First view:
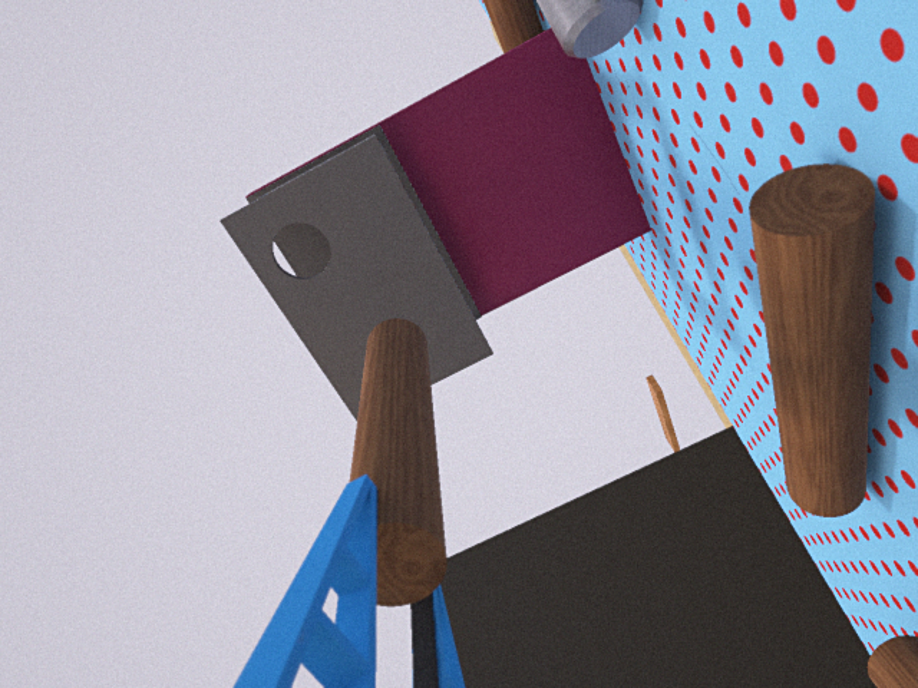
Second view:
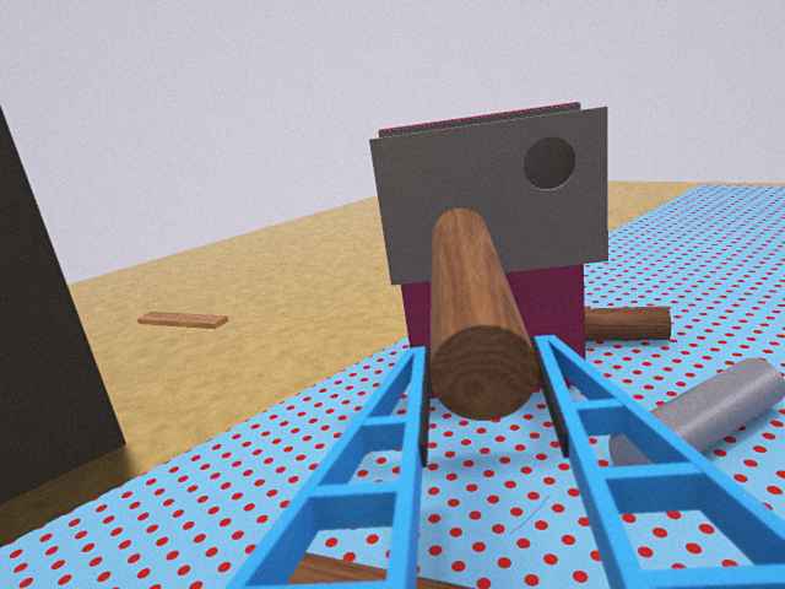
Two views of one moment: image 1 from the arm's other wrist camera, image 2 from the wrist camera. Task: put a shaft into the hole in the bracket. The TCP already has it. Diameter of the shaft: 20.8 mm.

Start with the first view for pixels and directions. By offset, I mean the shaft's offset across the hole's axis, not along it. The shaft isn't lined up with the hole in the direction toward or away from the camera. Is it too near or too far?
Too far
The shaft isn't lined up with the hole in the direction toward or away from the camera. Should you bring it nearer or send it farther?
Nearer
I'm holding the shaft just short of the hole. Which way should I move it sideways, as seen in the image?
Left.
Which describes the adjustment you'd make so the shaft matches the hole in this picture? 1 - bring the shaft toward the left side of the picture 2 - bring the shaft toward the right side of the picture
1
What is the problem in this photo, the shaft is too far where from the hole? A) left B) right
B
